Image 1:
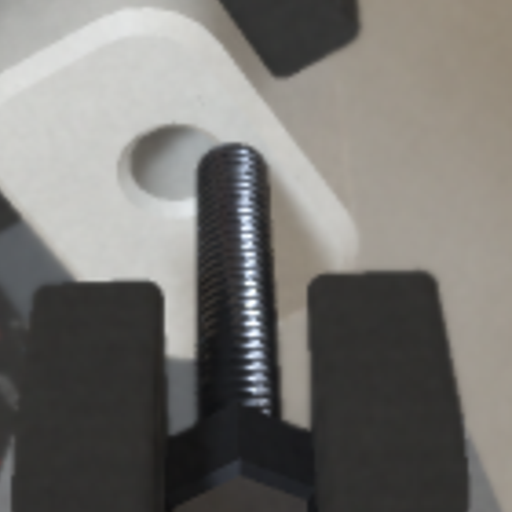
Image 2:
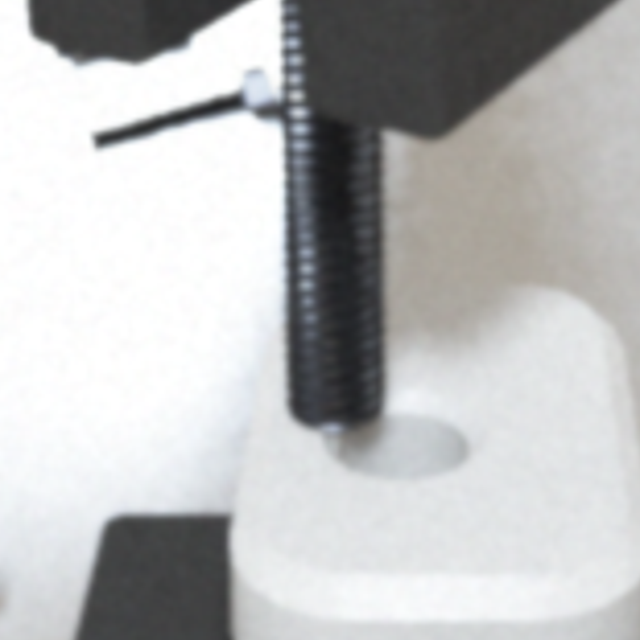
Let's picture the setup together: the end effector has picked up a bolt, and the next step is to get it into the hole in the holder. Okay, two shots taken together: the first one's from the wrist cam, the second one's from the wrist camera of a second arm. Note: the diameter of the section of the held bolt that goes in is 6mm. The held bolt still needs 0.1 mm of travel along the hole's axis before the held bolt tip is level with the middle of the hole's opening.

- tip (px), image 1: (232, 170)
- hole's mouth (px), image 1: (174, 171)
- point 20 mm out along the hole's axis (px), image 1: (171, 357)
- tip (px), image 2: (336, 408)
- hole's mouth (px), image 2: (403, 432)
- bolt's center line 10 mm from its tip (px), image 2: (333, 251)
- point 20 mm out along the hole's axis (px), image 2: (401, 106)
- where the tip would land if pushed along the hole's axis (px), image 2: (336, 410)
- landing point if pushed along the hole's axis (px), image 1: (232, 169)
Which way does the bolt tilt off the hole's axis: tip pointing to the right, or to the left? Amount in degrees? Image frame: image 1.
0°
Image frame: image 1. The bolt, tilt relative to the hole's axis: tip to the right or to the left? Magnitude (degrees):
0°
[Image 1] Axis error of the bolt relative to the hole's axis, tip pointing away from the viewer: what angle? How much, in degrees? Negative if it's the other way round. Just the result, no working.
0
